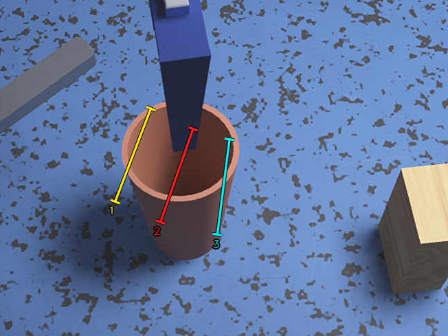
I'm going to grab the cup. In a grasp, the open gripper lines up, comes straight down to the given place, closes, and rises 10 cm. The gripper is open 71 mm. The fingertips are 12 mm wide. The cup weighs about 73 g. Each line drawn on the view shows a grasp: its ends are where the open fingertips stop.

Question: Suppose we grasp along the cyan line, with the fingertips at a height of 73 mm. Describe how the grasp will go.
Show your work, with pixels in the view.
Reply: Open fingertips: (217, 234) and (229, 139)
Way in: clear.
The fingers overlap it by 42 mm from their tips.
They meet a corner or a slope.
That's too steep for friction to hold.
Answer: It slips out as the fingers close.
